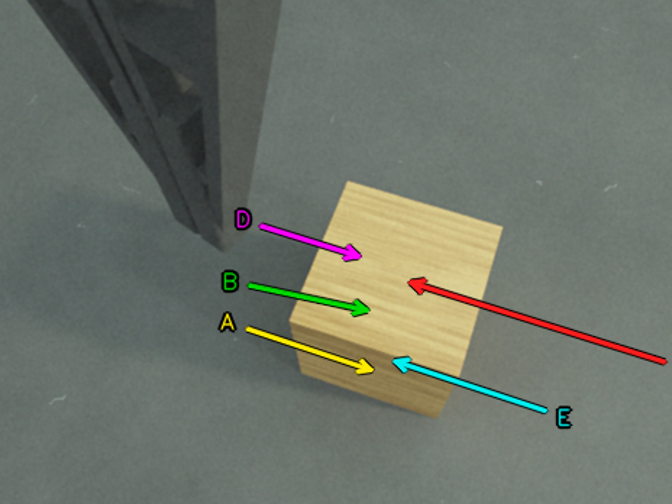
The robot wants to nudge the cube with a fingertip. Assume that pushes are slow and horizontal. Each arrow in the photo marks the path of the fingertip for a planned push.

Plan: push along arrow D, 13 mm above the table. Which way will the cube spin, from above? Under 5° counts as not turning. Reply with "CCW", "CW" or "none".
CW
